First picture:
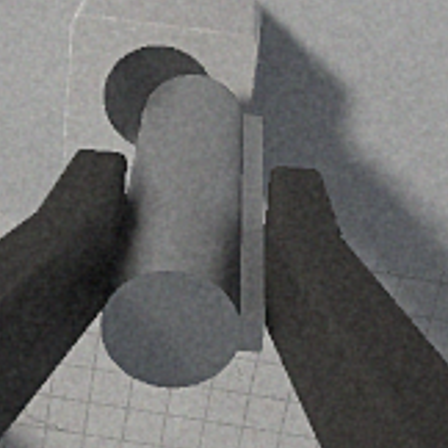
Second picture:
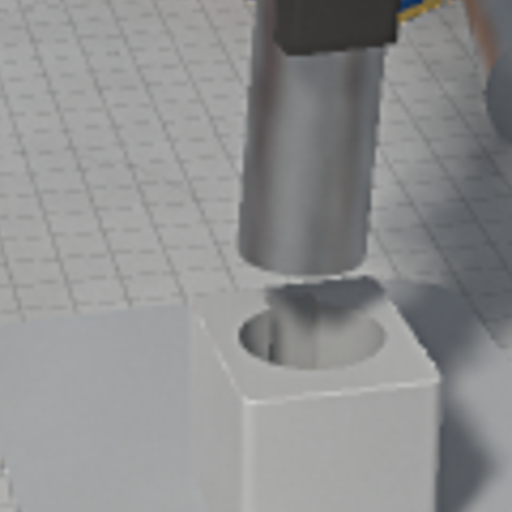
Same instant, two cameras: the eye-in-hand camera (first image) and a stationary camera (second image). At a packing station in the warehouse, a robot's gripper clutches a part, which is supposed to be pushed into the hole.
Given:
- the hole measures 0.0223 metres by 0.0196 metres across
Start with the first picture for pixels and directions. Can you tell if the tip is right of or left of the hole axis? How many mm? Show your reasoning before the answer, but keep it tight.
Tip at x=193, y=122, hole at x=159, y=99
Gap along the axis ≈ 9.4 mm
Pushed straight in, it lands at x=196, y=104
Its miss has a component of 37.5 px right
Scale that way ≈ 5.74 px/mm
Offset = 37.5 / 5.74 = 6.5 mm
So: Right, 6.5 mm

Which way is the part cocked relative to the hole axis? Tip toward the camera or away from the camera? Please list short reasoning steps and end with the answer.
If it were straight, the part would be seen about 20° from end-on
It's seen about 24° from end-on
Its back end leans 24 - 20 = 4° away from the camera, so its tip points toward the camera
So: Toward

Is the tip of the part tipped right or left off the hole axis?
Left

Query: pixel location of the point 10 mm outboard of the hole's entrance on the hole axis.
x=154, y=118

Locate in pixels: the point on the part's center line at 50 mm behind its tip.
x=176, y=275

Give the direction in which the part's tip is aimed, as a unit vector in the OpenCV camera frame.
[0.00, -0.48, 0.87]

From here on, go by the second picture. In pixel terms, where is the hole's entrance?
x=312, y=335

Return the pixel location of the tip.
x=301, y=251

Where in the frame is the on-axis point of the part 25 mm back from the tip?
x=316, y=73

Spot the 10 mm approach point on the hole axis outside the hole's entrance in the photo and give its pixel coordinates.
x=313, y=267

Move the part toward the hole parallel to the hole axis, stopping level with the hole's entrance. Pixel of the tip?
x=299, y=314

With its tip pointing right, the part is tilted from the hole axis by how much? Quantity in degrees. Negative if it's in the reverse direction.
-3

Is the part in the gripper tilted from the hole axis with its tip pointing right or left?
Left

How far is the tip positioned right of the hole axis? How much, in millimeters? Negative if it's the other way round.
-1.7

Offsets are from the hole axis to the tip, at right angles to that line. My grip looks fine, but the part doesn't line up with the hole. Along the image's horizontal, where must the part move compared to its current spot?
To the right of it.
